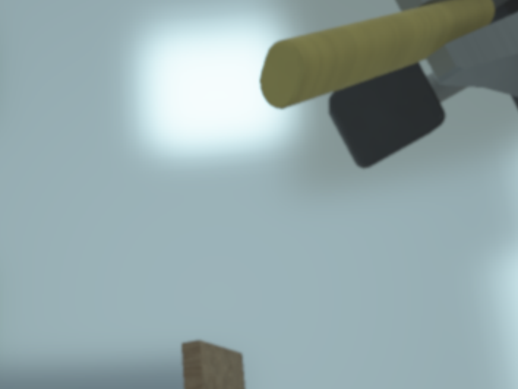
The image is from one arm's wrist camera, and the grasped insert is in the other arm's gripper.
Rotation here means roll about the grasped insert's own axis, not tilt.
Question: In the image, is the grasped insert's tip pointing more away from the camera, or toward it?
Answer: Toward
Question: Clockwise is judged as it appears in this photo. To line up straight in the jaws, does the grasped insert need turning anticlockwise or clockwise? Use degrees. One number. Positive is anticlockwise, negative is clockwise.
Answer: -29
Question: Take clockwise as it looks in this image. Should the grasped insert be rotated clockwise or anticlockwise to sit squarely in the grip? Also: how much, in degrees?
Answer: Clockwise, 29°
